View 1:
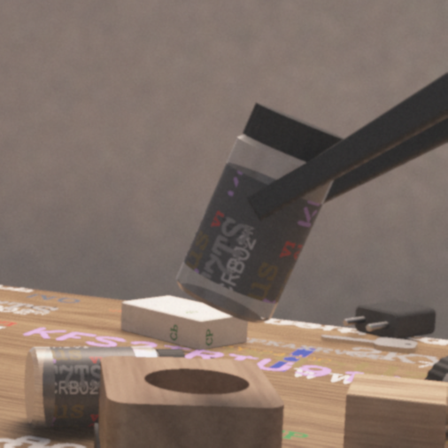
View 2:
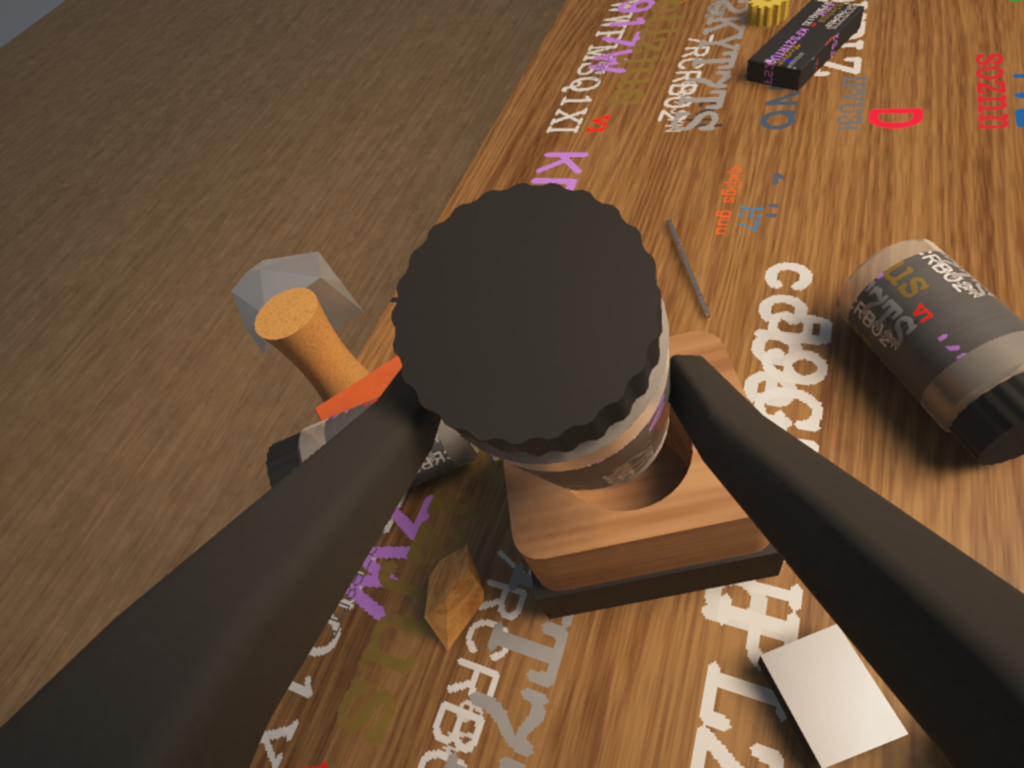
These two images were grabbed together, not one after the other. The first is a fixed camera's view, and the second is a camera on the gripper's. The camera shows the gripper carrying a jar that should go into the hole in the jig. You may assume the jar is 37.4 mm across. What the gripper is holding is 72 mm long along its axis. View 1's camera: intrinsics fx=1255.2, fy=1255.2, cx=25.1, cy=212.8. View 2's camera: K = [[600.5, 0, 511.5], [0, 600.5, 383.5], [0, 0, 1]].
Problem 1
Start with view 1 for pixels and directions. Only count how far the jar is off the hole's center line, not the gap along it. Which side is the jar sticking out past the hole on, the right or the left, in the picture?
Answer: right

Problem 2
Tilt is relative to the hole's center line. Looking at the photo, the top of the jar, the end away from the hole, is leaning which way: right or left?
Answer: right

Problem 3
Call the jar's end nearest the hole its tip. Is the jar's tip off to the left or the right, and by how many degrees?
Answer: The left, 20.6°

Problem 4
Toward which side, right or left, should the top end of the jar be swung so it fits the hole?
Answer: left

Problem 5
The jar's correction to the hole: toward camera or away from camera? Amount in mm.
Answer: Away from camera, 5.4 mm.
